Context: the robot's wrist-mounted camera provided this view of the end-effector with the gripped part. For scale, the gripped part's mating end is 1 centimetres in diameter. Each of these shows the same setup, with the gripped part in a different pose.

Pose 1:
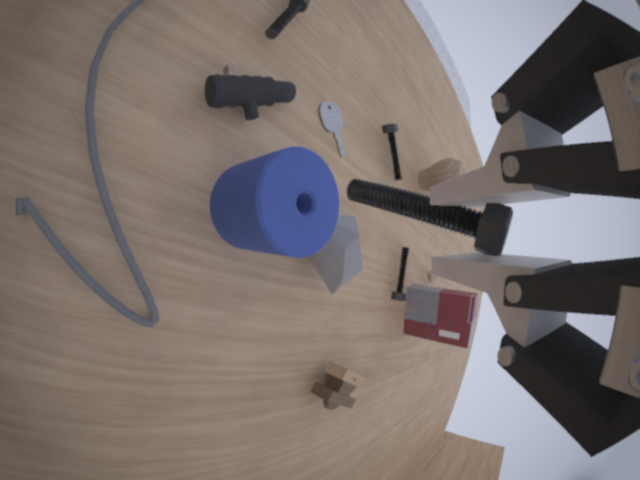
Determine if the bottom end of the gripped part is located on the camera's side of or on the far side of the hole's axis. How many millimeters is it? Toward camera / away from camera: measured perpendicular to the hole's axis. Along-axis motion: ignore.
2.7 mm to the far side
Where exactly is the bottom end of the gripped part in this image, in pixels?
(353, 189)

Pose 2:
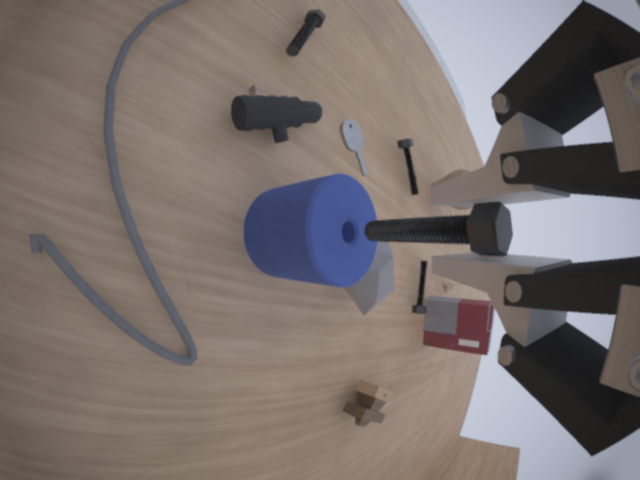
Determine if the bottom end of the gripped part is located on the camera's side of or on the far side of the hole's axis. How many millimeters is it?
3.6 mm to the far side
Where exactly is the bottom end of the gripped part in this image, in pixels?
(372, 230)

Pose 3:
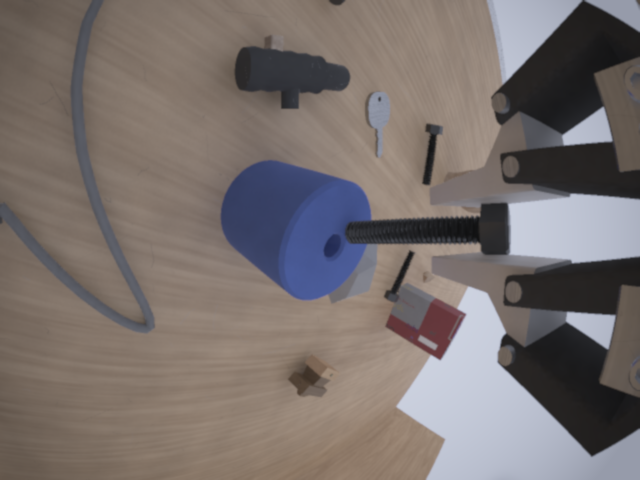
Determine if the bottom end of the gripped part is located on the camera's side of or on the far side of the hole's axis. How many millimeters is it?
3.7 mm to the far side
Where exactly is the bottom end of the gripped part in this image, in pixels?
(351, 232)

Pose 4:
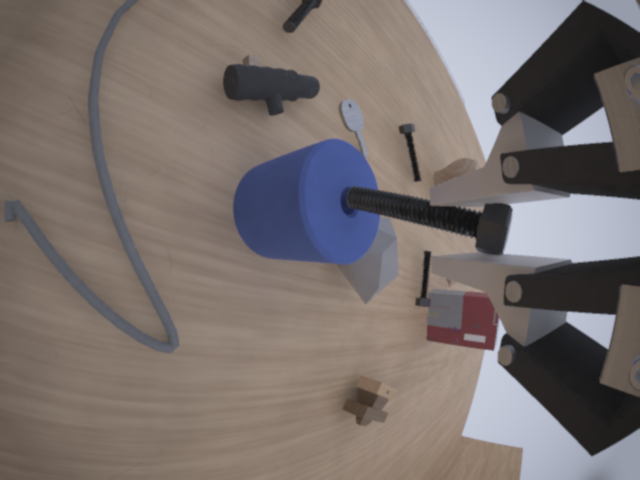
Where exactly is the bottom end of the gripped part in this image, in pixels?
(352, 197)

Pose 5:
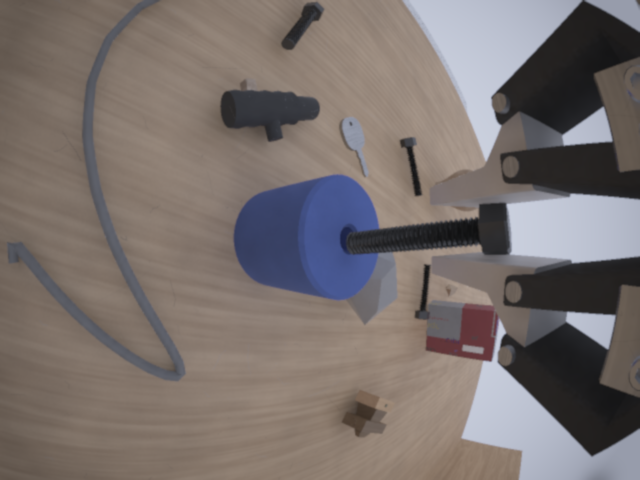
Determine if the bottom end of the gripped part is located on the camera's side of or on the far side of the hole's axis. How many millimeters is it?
0.3 mm to the far side
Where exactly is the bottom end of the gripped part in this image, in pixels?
(352, 243)

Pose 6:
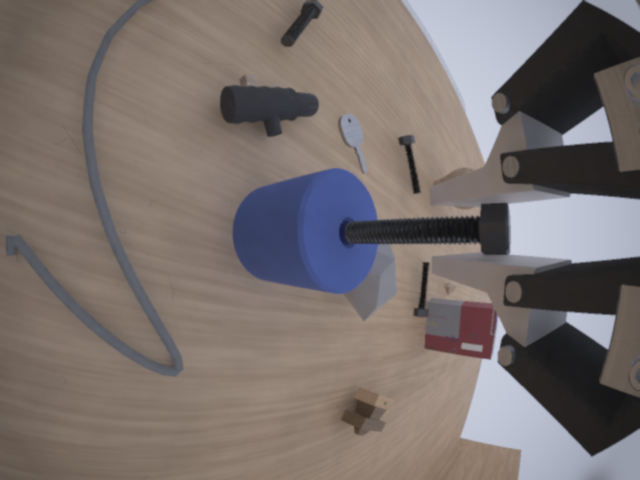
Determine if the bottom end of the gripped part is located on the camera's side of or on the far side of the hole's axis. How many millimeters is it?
0.0 mm
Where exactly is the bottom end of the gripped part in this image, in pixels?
(351, 232)

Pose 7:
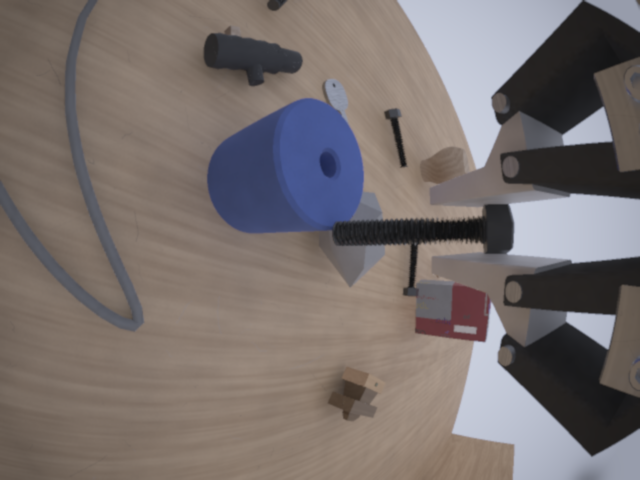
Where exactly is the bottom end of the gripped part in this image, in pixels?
(336, 233)

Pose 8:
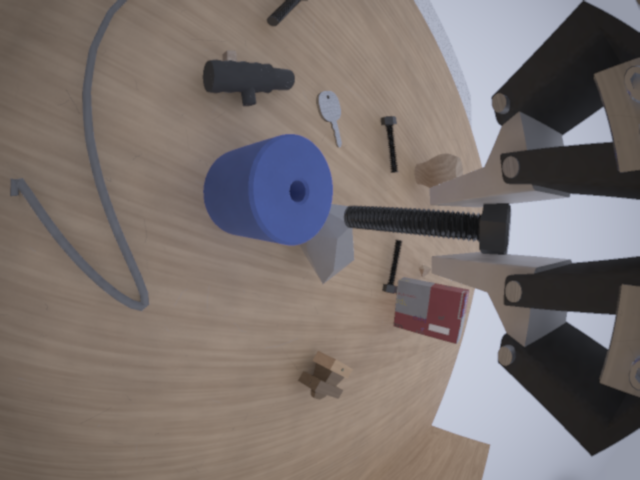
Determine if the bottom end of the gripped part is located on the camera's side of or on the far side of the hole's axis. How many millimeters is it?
3.5 mm to the far side
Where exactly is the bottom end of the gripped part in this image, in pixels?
(350, 216)
